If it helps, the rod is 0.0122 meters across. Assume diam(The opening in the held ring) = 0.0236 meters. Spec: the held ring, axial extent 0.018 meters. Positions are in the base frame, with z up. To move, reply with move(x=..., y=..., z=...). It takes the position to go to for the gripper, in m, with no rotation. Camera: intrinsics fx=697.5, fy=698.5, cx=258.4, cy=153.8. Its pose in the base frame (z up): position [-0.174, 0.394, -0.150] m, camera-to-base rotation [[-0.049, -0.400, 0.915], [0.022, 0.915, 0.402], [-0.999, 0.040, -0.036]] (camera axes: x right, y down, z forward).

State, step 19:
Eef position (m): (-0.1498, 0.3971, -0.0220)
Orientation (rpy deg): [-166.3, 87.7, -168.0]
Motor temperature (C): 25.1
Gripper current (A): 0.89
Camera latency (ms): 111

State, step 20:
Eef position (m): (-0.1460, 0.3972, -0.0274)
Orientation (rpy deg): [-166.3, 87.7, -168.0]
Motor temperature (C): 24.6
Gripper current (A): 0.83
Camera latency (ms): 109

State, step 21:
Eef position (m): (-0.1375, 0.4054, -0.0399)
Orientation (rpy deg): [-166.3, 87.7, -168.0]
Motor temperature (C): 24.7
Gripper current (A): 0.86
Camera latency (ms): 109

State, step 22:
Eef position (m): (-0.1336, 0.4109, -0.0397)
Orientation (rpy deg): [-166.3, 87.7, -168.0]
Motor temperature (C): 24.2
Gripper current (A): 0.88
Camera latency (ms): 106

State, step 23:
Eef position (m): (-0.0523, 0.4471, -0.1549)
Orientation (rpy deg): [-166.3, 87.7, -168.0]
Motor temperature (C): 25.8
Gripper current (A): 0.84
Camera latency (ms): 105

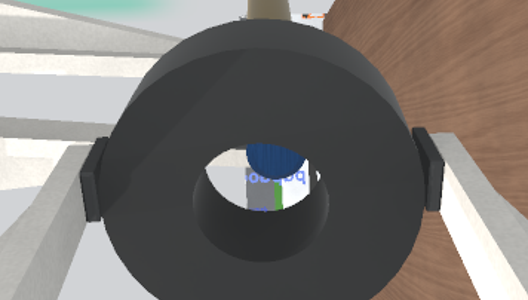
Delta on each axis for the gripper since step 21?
(0.0852, 0.0417, -0.1150)

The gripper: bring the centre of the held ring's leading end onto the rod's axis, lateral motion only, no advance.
move(x=-0.0524, y=0.4477, z=-0.1575)
